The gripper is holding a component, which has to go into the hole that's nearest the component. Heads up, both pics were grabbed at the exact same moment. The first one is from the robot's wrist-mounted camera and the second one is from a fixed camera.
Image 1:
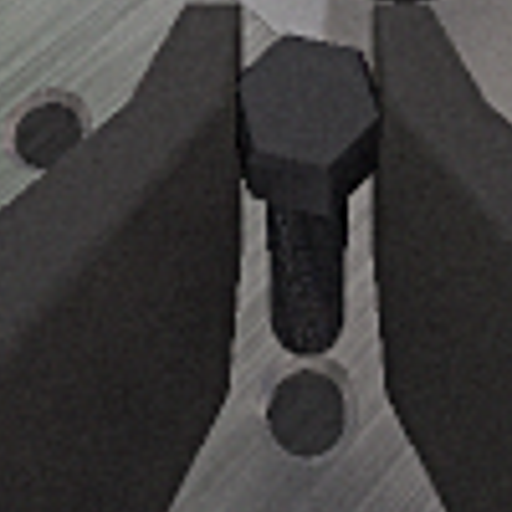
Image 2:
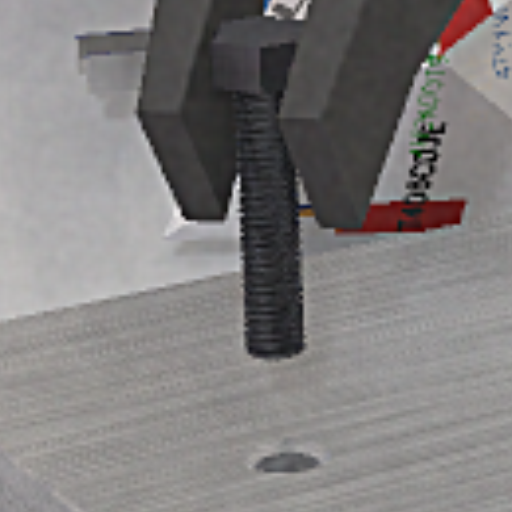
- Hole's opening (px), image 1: (306, 407)
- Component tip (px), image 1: (307, 318)
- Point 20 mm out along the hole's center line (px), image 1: (306, 300)
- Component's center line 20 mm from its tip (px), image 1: (307, 194)
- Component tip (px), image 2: (275, 350)
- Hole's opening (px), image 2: (287, 456)
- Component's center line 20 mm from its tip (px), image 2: (266, 152)
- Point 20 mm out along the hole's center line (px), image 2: (278, 263)
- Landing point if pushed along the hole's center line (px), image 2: (280, 464)
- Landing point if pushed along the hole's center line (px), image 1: (307, 380)
